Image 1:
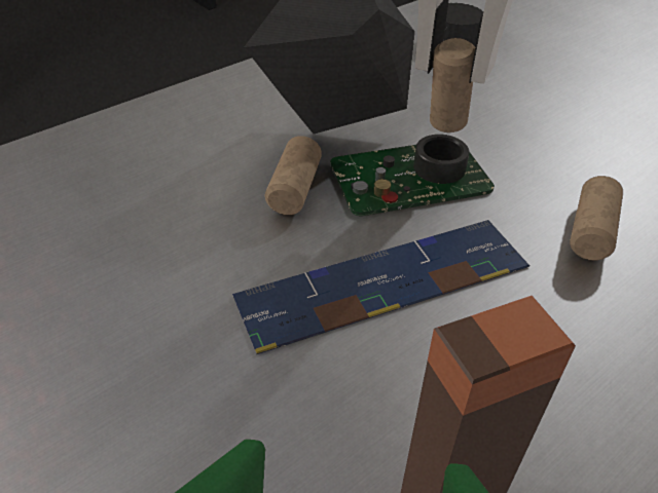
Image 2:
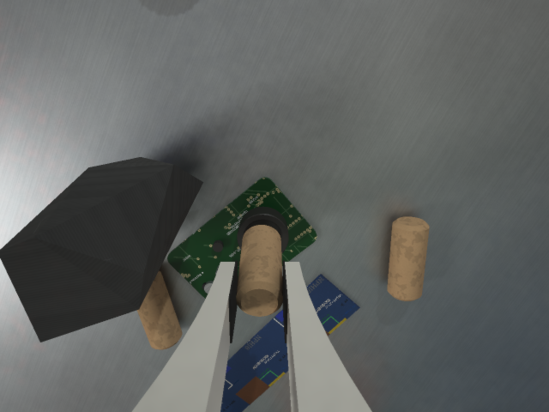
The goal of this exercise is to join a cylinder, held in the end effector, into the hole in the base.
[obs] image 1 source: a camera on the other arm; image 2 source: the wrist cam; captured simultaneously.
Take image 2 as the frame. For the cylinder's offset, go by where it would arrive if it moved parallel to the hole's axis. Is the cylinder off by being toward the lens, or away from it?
Toward the lens, 4.8 mm.
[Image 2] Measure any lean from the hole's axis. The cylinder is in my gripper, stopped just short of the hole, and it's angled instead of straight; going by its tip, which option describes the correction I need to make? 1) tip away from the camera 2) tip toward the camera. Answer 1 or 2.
1
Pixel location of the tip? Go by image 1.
(448, 122)
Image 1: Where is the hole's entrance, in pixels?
(442, 148)
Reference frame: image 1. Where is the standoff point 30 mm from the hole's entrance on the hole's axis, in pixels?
(451, 93)
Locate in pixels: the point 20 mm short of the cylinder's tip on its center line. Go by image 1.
(451, 89)
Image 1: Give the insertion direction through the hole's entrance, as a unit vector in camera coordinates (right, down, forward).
[-0.01, 0.72, 0.69]
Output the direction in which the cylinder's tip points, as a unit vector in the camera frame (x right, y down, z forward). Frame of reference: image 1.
[0.08, 0.58, 0.81]
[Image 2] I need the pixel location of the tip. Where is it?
(261, 238)
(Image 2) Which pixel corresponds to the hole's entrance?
(262, 238)
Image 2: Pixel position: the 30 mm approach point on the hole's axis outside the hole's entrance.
(261, 265)
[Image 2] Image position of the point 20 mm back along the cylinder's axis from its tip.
(260, 265)
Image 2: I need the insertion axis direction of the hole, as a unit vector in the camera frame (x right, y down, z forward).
[-0.01, -0.31, 0.95]
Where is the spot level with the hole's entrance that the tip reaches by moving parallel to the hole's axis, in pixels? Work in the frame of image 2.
(262, 229)
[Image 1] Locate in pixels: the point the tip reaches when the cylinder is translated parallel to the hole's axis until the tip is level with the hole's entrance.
(445, 143)
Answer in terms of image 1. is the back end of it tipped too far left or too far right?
left
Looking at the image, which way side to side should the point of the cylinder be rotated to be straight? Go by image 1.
Left
